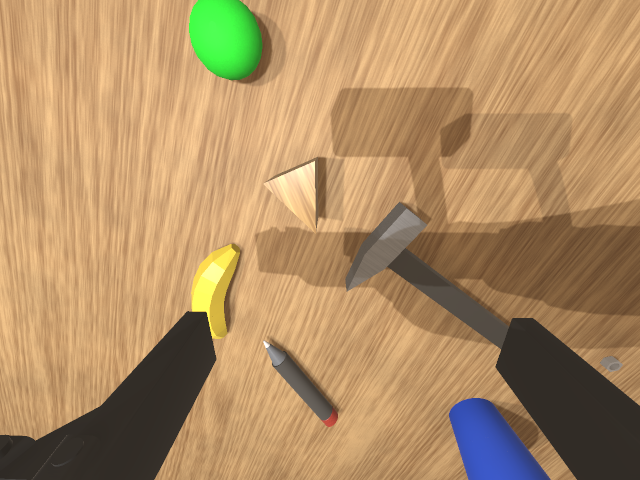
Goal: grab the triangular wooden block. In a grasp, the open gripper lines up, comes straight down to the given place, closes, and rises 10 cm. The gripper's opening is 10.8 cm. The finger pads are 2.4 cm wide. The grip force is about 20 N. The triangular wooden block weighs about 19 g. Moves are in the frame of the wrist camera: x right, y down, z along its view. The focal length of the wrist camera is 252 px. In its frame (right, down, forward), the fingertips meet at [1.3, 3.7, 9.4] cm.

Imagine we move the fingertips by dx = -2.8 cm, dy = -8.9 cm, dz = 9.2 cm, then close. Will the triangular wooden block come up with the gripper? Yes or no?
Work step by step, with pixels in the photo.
Open fingertips: [227, 170] and [373, 170]
Their height above the table: 1.0 cm
Way in: clear.
The fingers overlap it by 3.1 cm from their tips.
Width at the pads: 3.3 cm
Once gripped, the pads press on it head-on.
Weight: about 19 g
Center of mass: [301, 188], 1.1 cm horizontally from the middle of where it's gripped
The pads can hold that.
Answer: Yes
